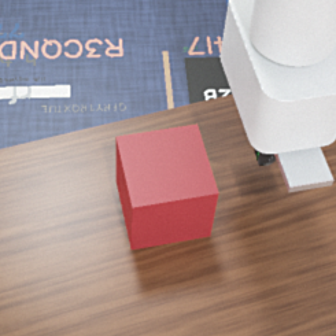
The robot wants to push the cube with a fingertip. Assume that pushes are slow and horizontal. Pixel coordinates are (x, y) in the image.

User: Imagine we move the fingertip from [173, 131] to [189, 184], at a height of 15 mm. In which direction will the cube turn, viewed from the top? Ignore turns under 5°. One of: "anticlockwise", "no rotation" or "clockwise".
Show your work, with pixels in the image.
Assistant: In the image, it goes mostly down.
The center of mass is at [164, 187]. Projected to the push's height, it's at [163, 196].
The push's line passes right of the center of mass.
Pushing down, right of the center of mass, turns it clockwise.
Answer: clockwise
